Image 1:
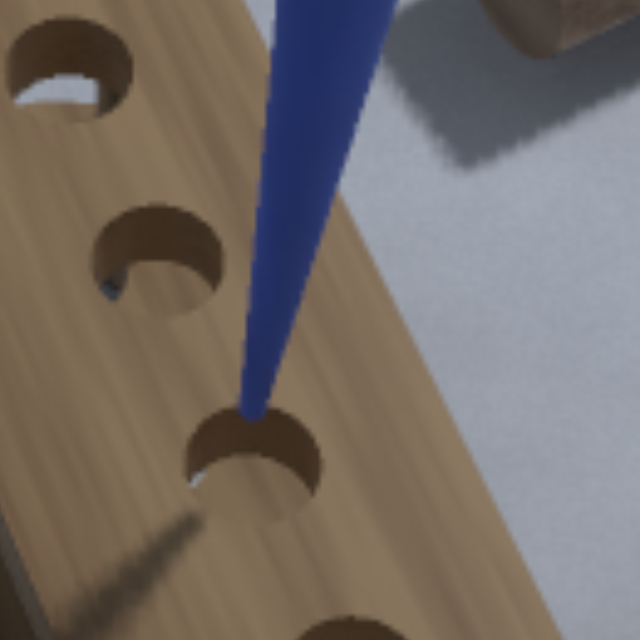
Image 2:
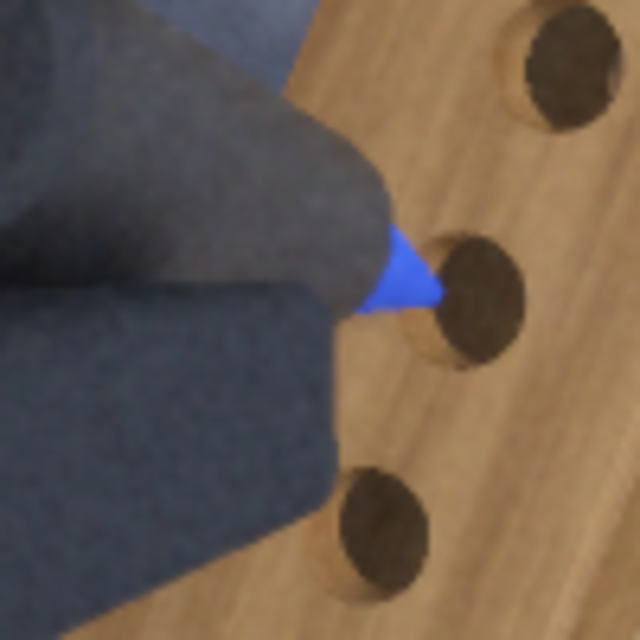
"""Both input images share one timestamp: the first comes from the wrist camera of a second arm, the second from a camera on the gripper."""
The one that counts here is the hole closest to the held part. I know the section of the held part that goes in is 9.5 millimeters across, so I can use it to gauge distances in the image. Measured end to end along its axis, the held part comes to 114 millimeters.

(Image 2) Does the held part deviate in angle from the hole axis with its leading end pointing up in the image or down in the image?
Down
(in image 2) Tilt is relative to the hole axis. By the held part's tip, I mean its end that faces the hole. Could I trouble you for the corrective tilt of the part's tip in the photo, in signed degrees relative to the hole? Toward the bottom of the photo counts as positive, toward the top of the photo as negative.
-4°
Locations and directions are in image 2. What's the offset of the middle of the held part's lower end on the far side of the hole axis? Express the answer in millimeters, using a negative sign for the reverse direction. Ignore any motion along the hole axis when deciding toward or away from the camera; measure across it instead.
0
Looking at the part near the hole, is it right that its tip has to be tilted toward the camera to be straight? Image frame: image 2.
Yes
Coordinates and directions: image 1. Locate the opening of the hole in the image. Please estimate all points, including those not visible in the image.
(252, 464)
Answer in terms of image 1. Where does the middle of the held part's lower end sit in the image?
(251, 411)
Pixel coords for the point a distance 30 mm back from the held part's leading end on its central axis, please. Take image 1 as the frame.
(316, 95)
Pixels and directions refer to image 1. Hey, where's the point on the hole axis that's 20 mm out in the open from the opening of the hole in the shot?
(266, 319)
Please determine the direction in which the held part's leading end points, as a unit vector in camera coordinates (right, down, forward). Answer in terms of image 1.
[-0.11, 0.61, 0.78]
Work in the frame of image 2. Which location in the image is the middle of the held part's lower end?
(429, 292)
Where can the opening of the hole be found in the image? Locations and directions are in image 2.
(460, 300)
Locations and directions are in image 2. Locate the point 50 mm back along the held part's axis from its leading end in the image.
(292, 234)
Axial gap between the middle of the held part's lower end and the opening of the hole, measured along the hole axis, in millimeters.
7 mm
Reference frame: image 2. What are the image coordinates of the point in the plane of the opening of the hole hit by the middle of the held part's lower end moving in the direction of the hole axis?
(462, 290)
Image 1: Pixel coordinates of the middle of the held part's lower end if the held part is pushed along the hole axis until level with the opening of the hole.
(247, 456)
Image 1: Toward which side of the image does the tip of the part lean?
Left
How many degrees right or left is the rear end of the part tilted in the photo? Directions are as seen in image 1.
4° right.
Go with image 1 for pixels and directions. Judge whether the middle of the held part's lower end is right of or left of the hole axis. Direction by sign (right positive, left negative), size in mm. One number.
0
